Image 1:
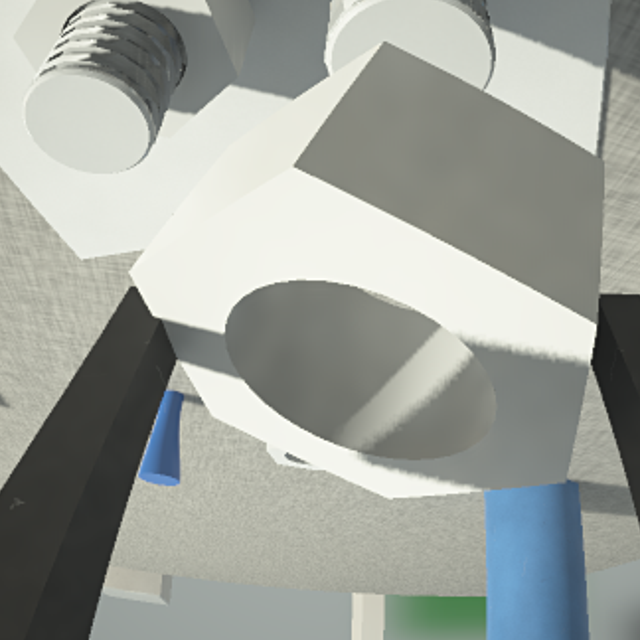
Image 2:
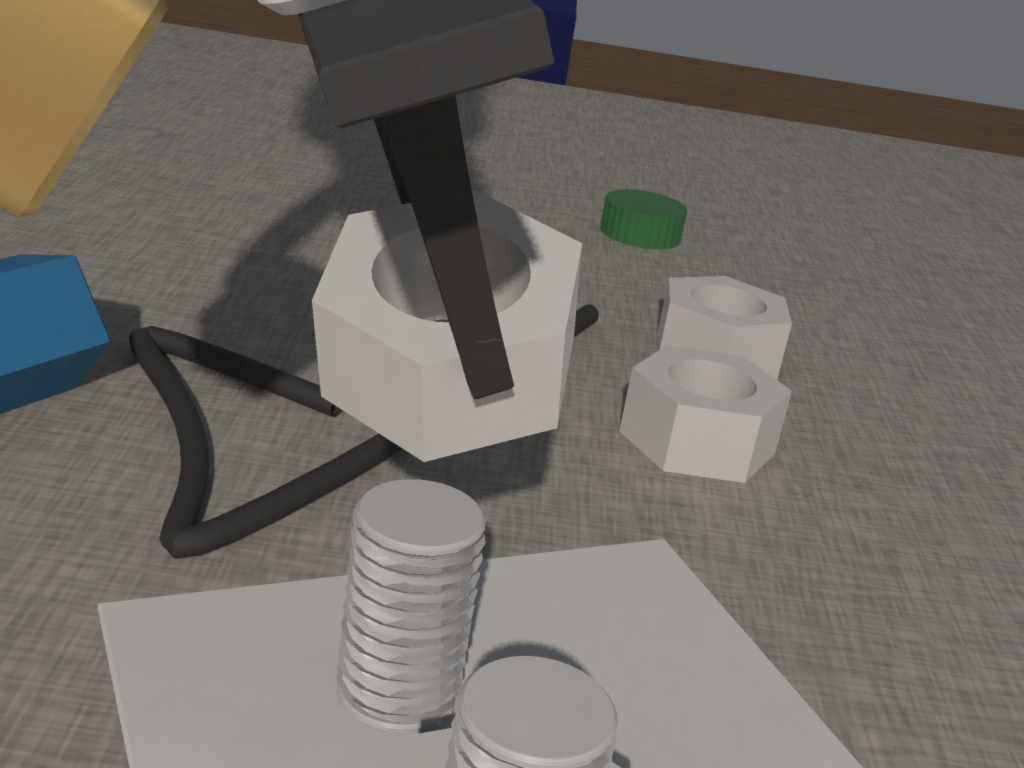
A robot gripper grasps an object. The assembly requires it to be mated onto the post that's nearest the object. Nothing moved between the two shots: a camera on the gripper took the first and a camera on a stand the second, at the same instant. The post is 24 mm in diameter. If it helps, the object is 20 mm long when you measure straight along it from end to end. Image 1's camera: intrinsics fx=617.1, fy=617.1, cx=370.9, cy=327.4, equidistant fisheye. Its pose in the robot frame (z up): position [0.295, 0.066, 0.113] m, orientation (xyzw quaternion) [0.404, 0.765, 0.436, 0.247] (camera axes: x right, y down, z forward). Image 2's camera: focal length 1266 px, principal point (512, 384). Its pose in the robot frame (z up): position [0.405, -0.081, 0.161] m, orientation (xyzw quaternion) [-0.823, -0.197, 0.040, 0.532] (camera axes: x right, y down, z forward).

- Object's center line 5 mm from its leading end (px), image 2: (451, 344)
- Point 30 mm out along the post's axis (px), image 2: (441, 357)
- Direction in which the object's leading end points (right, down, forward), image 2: [-0.03, 0.73, 0.69]

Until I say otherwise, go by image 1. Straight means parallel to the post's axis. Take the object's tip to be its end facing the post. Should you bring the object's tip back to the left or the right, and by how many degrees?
The left, 15°

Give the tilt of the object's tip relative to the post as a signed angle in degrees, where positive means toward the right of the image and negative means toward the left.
+15°
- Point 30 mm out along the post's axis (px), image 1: (416, 235)
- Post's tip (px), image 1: (411, 64)

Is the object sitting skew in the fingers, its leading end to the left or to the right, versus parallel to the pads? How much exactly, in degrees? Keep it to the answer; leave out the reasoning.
16° right
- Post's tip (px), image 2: (421, 511)
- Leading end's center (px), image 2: (451, 367)

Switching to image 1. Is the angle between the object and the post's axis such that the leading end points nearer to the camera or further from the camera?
Further

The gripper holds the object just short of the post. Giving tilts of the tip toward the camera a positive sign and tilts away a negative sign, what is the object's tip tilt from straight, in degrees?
-11°
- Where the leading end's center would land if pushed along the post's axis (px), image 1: (410, 74)

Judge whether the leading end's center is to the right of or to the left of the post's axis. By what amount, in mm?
0.2 mm left

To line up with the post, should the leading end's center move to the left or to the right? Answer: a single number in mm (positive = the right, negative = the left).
0.2
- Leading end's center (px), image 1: (414, 233)
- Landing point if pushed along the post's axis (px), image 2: (431, 511)
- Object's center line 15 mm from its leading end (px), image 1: (373, 337)

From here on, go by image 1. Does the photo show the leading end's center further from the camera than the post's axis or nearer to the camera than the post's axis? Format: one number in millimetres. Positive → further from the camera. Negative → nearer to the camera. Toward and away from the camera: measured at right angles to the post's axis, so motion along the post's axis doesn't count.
1.8

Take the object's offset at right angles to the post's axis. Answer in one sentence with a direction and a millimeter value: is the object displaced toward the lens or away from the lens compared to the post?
It is displaced 1.8 mm away from the lens.
